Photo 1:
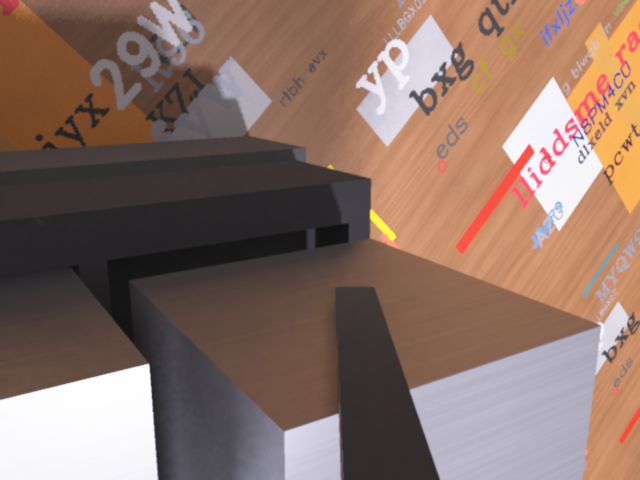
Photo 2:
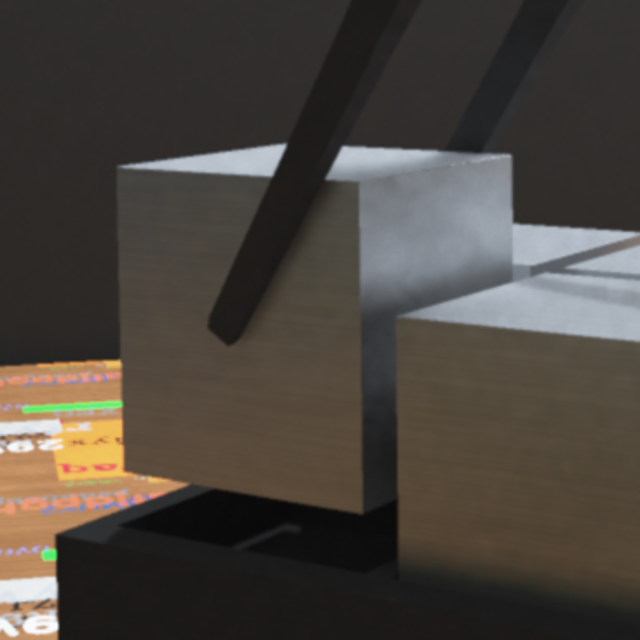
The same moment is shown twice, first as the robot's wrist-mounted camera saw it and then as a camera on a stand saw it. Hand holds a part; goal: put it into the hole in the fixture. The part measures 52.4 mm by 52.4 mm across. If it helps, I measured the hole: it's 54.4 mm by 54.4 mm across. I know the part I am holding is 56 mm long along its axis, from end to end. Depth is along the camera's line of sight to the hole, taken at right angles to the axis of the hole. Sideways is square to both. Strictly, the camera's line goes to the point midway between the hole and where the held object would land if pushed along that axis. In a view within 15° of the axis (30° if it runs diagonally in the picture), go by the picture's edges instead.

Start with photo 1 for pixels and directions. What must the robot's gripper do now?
It's lined up and straight, so guide it straight in.

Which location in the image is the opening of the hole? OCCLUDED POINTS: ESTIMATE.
[244, 359]

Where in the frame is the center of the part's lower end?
[266, 378]

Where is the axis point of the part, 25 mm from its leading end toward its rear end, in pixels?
[331, 436]

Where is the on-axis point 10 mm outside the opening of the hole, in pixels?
[265, 378]

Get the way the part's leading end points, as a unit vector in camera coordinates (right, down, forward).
[-0.53, -0.23, 0.82]

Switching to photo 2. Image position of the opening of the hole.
[323, 510]

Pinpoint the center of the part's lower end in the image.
[322, 459]

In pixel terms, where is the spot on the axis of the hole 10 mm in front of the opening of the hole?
[322, 458]

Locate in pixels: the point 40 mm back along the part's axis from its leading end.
[319, 247]

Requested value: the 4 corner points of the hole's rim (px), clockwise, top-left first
[116, 525], [289, 460], [521, 496], [365, 573]

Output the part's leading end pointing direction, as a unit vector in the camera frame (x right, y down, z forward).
[0.01, 1.00, 0.08]

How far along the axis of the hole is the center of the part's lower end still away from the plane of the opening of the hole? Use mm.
9.6 mm

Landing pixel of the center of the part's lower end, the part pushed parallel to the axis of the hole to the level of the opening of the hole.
[323, 510]

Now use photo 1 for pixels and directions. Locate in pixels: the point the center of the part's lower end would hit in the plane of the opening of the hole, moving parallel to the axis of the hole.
[245, 360]

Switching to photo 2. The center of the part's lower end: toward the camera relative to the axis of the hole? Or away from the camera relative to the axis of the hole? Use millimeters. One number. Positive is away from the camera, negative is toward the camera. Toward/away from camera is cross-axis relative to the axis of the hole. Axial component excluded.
0.4
